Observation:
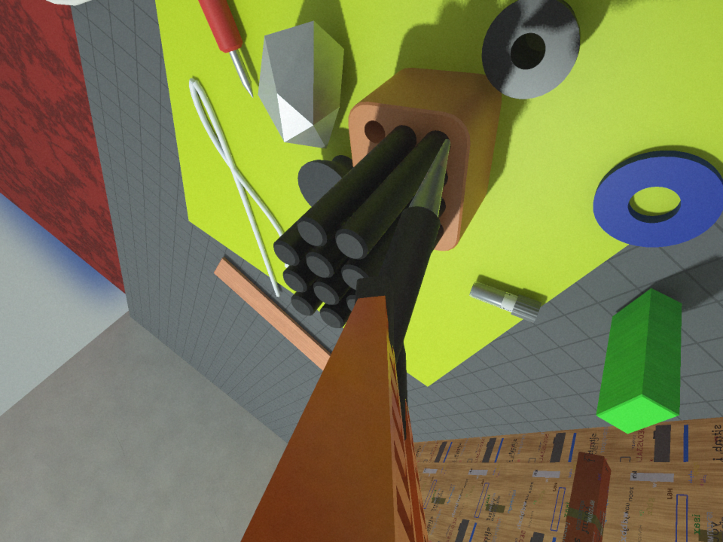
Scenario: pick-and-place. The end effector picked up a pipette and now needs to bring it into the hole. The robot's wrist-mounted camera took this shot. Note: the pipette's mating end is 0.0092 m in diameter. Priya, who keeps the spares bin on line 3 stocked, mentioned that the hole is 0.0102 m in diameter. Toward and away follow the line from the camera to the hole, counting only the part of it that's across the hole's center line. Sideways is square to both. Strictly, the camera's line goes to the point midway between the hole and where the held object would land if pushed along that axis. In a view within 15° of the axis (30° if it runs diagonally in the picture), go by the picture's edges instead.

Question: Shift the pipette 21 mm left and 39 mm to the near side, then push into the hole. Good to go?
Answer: No. That move goes the wrong way. Swing the pipette's back end 16° left and 7° to the near side, pivoting on its tip. Move the pipette 21 mm left and 39 mm to the far side. Then slide it straight in.
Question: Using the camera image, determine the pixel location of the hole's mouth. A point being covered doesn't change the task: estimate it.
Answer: (374, 132)
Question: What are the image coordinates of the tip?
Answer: (447, 141)
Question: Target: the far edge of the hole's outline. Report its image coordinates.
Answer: (368, 139)
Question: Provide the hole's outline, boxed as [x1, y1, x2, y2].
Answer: [364, 120, 385, 143]
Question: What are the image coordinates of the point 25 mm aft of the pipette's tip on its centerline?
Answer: (426, 202)
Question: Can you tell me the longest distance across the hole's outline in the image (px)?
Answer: 25
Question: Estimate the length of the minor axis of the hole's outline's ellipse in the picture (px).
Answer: 19
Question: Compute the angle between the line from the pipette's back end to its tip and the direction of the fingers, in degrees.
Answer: 27
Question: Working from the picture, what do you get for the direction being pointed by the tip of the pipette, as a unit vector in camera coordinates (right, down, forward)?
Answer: [0.34, -0.84, 0.42]
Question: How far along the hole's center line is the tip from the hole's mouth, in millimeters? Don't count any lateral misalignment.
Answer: 26 mm
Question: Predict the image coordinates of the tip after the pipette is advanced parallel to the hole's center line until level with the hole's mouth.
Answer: (474, 108)
